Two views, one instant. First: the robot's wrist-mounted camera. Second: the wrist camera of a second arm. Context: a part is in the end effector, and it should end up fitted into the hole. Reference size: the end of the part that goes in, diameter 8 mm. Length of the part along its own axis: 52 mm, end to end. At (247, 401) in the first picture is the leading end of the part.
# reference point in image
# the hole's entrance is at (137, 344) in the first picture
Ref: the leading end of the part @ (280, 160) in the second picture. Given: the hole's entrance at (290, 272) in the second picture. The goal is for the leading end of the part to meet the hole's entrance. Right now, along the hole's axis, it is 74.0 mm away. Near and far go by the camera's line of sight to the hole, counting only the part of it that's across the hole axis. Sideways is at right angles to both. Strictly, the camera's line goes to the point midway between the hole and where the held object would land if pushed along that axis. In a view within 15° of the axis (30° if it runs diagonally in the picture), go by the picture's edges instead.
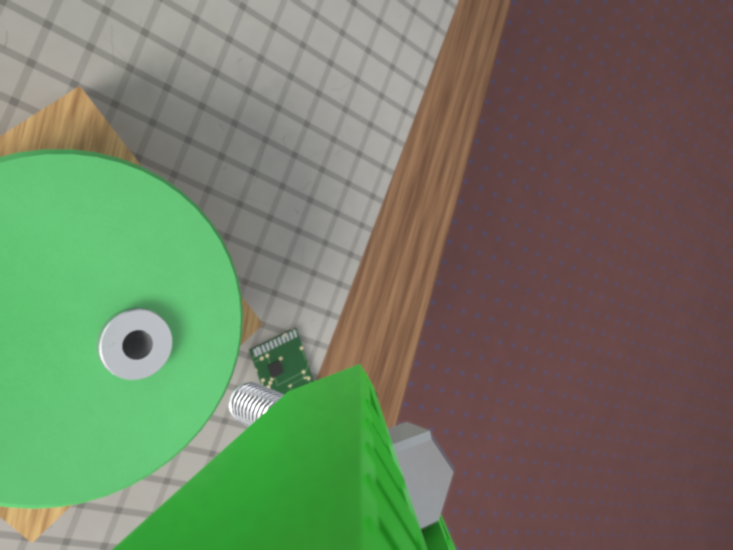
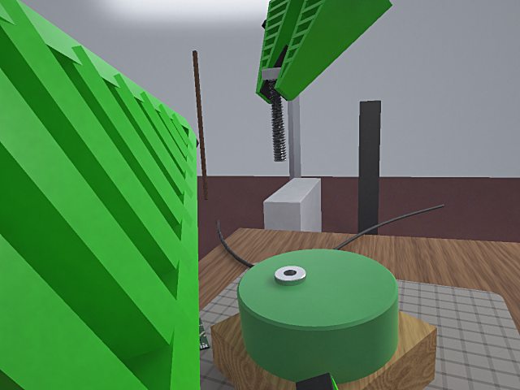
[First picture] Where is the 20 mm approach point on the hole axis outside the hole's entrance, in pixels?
(159, 357)
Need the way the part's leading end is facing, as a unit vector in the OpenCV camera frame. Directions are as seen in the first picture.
[-0.56, -0.05, 0.83]
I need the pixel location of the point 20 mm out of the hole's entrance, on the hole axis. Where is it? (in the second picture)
(287, 244)
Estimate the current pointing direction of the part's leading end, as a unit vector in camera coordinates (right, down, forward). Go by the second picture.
[0.08, 0.96, 0.28]
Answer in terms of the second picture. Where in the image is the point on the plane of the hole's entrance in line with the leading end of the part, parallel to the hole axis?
(290, 273)
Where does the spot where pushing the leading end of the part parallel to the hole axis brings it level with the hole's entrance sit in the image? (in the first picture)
(137, 340)
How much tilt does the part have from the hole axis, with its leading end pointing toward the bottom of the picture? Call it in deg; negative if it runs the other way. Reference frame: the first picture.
+1
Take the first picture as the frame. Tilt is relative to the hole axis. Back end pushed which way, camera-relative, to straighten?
Away from the camera.
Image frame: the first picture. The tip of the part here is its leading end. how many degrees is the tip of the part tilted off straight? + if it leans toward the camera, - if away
-2°
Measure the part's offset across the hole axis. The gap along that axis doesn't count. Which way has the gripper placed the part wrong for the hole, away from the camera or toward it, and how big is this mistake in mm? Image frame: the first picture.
Toward the camera, 0.9 mm.
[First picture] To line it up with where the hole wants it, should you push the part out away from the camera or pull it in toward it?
Push out
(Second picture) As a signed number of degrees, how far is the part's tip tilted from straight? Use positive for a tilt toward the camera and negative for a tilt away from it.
-2°
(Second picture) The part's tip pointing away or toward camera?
away
